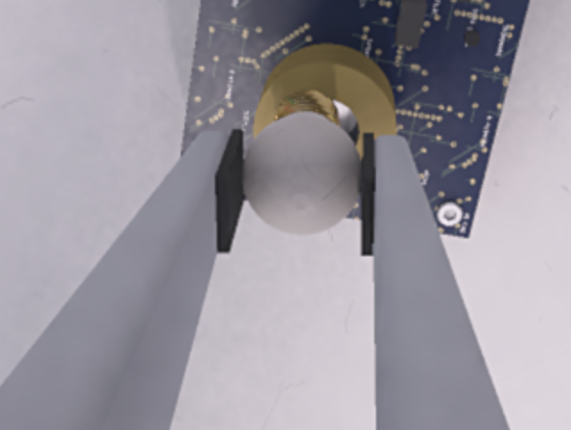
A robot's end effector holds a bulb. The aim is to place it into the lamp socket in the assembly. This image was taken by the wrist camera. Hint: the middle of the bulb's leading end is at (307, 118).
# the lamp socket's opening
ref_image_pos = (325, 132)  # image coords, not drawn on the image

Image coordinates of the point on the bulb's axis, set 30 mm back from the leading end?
(301, 189)
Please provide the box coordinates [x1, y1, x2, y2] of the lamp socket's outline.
[290, 99, 359, 163]
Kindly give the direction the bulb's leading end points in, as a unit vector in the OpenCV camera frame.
[-0.04, -0.36, 0.93]
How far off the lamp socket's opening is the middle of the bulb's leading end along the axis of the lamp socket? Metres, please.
0.0003 m
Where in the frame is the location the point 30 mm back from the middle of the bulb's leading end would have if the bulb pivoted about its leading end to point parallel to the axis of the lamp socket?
(296, 186)
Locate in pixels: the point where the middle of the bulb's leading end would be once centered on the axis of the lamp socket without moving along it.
(325, 132)
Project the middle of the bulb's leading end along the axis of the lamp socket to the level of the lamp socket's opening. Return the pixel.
(307, 117)
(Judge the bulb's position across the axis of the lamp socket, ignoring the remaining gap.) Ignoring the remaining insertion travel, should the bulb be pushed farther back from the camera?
Yes.
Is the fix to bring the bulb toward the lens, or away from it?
Away from the lens, 2.4 mm.
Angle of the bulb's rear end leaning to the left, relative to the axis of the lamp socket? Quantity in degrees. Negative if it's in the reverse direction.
-2
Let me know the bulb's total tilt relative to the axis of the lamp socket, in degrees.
2 degrees
